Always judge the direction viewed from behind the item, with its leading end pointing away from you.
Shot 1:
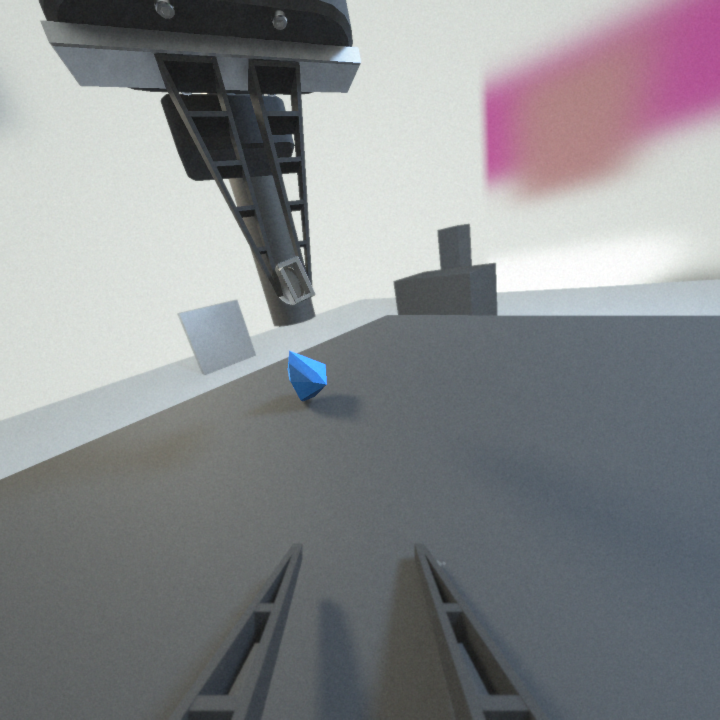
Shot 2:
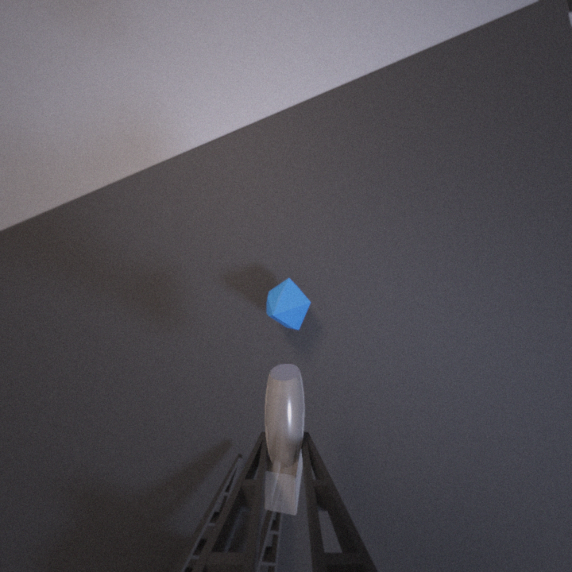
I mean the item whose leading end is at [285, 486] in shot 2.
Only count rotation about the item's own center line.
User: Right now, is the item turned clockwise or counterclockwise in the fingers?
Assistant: Clockwise
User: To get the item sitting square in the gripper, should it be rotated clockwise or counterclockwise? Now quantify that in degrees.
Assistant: Counterclockwise, 11°
